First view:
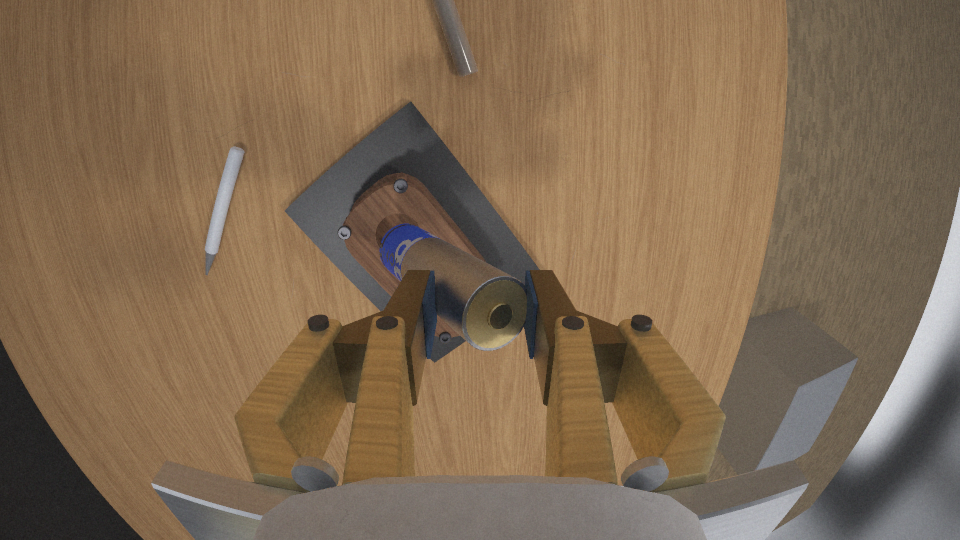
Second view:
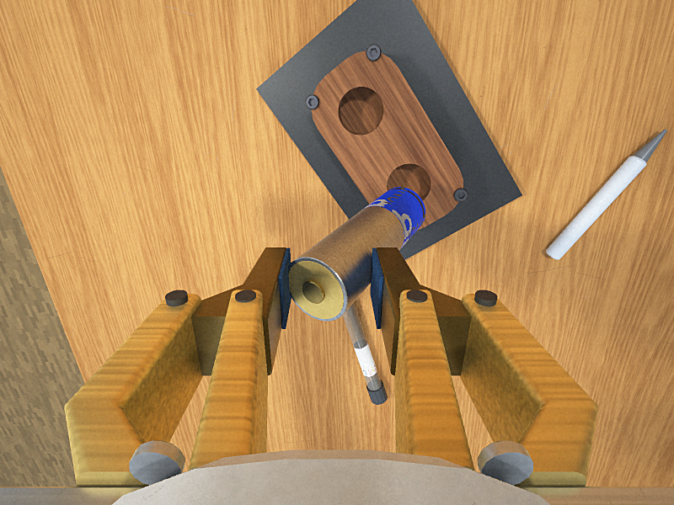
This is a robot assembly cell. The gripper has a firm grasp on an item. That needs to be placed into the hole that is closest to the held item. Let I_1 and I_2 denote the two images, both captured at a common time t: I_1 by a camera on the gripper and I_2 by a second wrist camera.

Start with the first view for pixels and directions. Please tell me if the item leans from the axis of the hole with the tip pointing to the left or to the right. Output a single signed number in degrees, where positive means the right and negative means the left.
-20

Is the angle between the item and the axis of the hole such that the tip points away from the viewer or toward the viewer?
Away

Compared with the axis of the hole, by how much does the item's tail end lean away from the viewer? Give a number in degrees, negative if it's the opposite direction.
-7

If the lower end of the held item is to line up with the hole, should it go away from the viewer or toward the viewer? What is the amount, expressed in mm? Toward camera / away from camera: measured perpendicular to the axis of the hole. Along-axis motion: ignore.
4.6 mm away

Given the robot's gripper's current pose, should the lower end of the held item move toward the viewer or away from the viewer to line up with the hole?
Away

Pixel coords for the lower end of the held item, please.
x=403, y=249

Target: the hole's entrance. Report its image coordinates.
x=398, y=235

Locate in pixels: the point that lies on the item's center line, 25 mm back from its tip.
x=428, y=266

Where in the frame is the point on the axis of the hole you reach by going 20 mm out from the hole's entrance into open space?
x=397, y=250

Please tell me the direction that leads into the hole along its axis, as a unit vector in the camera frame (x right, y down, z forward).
[-0.16, -0.41, 0.90]

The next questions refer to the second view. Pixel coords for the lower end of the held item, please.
x=401, y=210

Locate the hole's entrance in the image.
x=408, y=185

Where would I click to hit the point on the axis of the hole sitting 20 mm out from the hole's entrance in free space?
x=409, y=195

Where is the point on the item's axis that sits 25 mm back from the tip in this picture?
x=378, y=231

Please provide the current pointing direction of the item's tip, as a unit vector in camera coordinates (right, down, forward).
[0.50, -0.41, 0.76]

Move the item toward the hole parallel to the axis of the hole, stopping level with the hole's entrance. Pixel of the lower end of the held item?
x=401, y=193

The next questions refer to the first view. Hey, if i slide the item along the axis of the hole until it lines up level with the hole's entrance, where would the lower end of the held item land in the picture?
x=404, y=226
